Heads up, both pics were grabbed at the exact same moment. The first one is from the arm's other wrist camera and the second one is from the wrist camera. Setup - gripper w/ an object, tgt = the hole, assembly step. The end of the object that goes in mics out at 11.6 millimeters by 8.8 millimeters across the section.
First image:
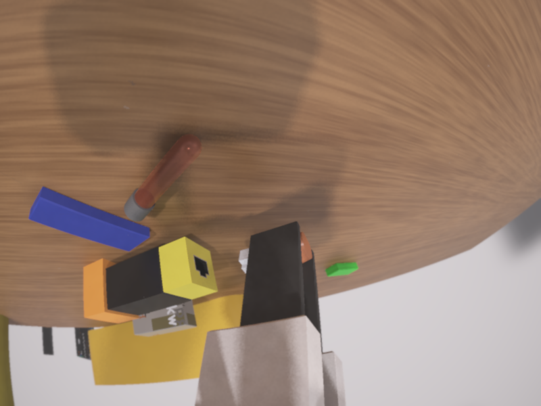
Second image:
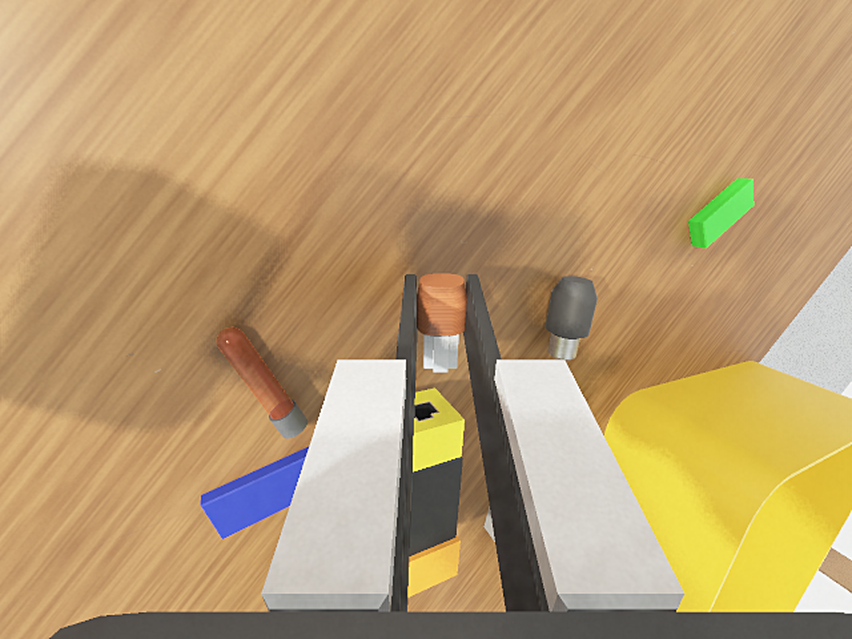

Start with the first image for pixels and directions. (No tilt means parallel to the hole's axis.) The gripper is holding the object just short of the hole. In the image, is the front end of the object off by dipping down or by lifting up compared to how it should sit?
up

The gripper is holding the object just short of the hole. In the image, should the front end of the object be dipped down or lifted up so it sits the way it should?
down

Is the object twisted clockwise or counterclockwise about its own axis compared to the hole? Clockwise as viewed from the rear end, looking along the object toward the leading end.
clockwise

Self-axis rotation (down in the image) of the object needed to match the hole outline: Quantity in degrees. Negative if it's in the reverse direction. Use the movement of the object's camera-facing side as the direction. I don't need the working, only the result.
25.8

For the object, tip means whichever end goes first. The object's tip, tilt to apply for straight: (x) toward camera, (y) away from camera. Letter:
x

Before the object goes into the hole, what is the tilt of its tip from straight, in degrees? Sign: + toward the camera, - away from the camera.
-8.0°

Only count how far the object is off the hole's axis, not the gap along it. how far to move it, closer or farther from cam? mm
closer, 3.5 mm

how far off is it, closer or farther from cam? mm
farther, 3.5 mm
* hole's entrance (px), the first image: (201, 265)
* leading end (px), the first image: (244, 262)
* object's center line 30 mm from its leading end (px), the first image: (301, 246)
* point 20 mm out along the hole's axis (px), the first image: (235, 252)
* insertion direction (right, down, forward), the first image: [-0.92, 0.38, 0.13]
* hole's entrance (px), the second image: (419, 410)
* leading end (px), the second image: (440, 363)
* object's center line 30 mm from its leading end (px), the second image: (441, 287)
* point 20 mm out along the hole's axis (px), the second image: (420, 363)
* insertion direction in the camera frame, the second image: [-0.04, 0.93, 0.36]
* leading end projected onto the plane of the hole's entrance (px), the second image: (437, 413)
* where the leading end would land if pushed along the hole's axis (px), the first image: (208, 275)

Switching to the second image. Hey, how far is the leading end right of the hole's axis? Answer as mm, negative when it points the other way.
7.0
